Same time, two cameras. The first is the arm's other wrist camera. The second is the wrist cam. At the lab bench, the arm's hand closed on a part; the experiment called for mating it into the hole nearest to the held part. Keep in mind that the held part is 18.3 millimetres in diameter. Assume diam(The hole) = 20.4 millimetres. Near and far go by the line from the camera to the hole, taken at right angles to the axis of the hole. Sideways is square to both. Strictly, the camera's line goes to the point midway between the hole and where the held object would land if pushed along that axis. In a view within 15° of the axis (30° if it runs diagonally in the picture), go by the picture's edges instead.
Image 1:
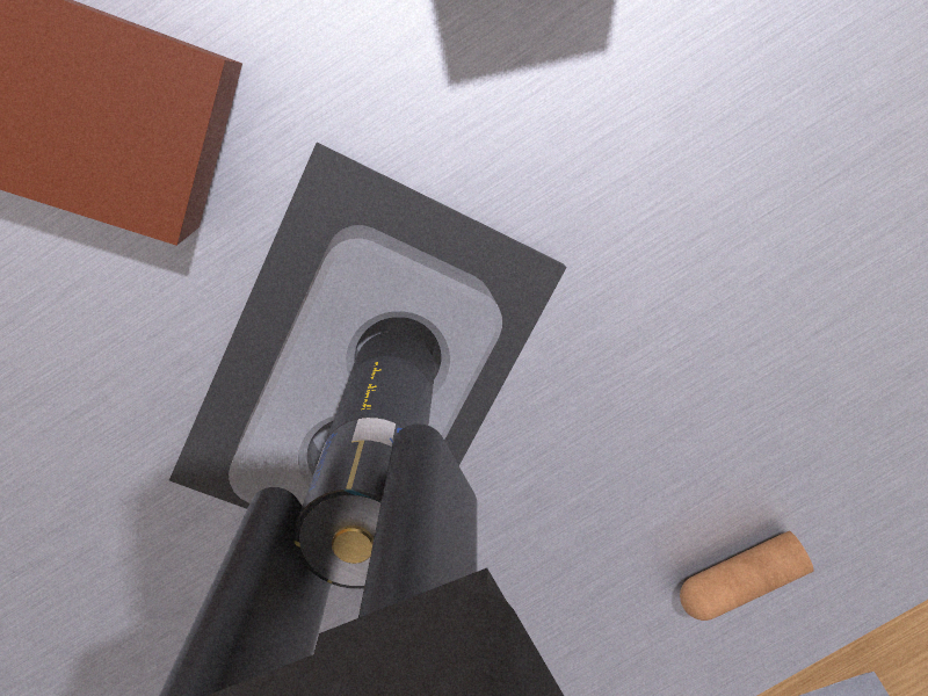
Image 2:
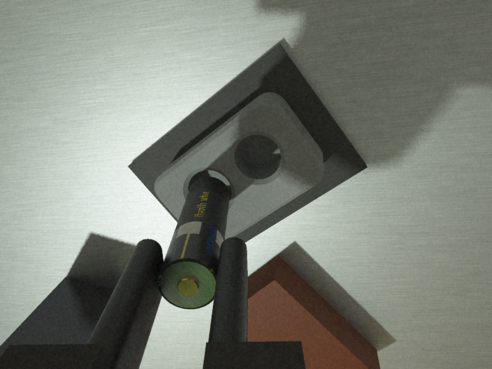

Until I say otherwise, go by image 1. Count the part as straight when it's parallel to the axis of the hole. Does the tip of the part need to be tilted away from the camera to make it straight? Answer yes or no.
yes

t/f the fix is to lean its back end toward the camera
true

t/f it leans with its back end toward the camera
false

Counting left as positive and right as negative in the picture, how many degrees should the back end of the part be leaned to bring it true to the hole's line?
-7°

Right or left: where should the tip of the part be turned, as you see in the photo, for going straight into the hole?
left

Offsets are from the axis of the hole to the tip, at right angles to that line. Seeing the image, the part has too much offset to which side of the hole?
The left
